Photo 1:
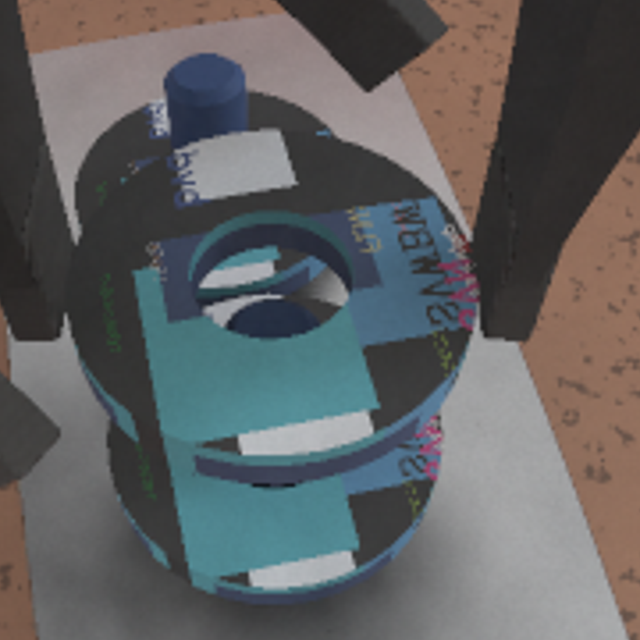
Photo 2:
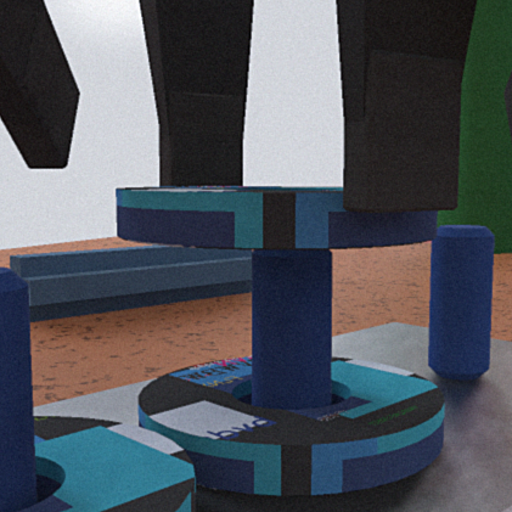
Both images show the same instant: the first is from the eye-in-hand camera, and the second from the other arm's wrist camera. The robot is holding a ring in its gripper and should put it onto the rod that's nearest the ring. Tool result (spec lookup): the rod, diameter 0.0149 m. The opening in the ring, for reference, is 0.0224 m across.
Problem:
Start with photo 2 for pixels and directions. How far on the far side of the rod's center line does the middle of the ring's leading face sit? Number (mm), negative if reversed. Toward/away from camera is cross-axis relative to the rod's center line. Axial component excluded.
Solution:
-1.9
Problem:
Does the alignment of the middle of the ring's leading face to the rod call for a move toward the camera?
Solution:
No
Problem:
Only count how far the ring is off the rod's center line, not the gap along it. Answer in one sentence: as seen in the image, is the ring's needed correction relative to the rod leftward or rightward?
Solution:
Its needed correction is rightward.
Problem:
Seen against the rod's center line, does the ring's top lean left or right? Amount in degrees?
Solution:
0°
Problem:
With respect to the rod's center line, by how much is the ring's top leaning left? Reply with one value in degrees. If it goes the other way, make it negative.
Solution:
0
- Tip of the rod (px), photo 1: [272, 331]
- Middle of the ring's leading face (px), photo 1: [271, 307]
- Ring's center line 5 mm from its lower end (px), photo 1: [271, 286]
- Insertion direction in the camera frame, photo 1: [0.00, 0.46, 0.89]
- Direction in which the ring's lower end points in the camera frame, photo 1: [0.00, 0.46, 0.89]
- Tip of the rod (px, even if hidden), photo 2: [292, 241]
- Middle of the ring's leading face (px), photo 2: [277, 234]
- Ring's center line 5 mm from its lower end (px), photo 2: [277, 206]
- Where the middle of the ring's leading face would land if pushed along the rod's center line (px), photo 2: [277, 242]
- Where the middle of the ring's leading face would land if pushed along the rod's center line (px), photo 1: [272, 313]
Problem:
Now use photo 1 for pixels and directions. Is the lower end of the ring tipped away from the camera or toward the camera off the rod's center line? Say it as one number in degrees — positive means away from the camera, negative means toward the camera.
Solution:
0
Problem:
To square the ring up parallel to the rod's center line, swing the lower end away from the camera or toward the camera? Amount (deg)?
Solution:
0°
